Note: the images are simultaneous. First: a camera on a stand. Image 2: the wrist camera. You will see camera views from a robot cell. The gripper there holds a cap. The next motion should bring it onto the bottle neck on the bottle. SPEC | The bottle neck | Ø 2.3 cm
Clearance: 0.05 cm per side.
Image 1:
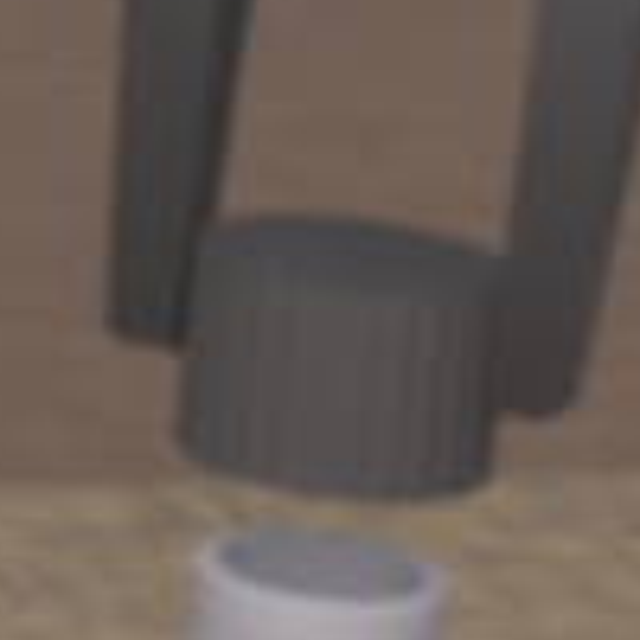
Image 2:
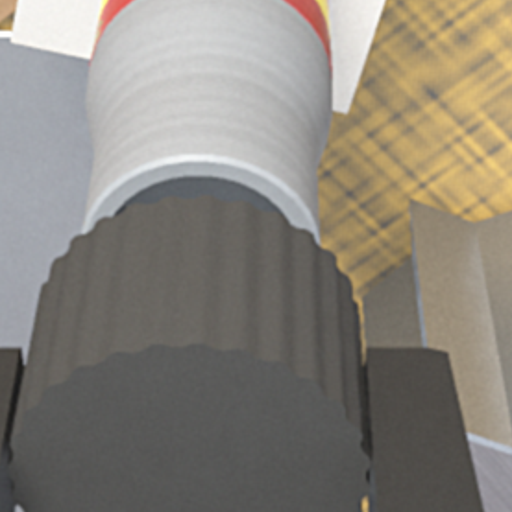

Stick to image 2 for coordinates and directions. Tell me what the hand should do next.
It's lined up and straight, so guide it straight on.
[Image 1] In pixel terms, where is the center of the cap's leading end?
[331, 455]
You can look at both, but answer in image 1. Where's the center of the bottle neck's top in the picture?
[322, 566]
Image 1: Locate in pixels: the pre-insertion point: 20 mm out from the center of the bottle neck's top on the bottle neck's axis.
[346, 353]
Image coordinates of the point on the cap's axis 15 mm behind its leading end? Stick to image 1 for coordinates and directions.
[350, 295]
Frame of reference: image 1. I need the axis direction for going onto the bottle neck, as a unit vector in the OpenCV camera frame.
[-0.10, 0.99, 0.13]
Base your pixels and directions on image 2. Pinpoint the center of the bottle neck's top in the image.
[200, 255]
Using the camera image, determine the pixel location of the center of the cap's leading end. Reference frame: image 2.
[198, 325]
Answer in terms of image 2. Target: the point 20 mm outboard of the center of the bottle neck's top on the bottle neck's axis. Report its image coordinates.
[191, 401]
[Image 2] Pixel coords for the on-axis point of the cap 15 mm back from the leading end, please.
[191, 445]
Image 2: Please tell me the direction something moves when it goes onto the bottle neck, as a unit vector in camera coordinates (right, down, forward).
[0.00, -0.55, 0.84]
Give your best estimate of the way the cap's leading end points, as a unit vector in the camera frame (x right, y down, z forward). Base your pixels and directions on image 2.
[0.00, -0.55, 0.84]
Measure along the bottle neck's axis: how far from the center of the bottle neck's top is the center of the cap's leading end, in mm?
10.4 mm
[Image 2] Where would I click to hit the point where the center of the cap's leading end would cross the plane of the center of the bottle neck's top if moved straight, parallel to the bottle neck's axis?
[202, 253]
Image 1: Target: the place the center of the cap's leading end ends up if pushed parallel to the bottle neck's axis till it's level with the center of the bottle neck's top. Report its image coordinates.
[319, 566]
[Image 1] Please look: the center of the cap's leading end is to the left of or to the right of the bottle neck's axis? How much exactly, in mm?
left, 0.3 mm
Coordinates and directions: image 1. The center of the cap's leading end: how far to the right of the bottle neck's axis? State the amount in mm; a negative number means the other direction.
-0.3
